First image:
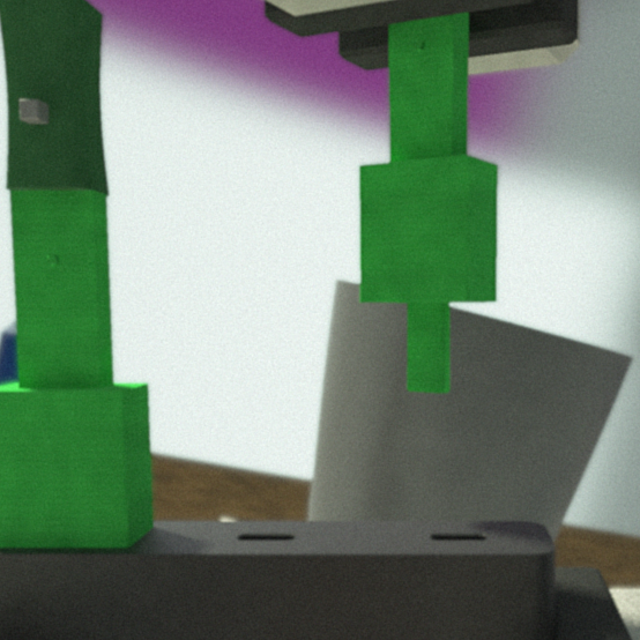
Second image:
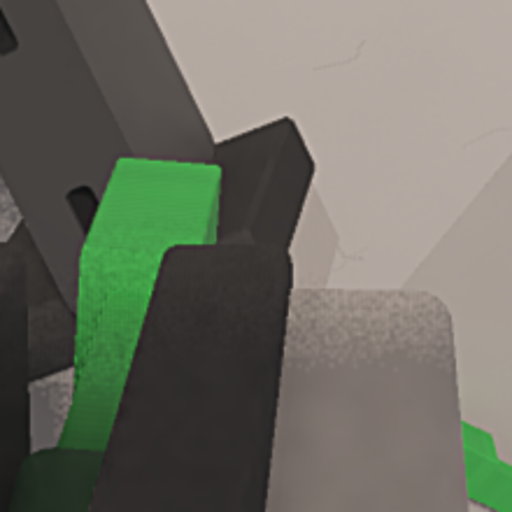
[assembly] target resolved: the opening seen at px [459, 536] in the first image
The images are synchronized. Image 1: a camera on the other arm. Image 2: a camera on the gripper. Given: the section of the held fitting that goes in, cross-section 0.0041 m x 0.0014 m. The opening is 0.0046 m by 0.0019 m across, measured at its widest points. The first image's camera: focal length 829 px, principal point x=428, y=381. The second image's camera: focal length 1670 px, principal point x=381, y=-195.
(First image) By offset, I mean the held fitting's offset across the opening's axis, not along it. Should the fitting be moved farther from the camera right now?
No

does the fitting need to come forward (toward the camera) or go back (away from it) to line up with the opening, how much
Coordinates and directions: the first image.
forward, 10.0 mm

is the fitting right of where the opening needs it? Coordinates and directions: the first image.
no

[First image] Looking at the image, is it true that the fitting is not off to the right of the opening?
Yes

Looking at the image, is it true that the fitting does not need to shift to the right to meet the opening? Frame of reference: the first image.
No
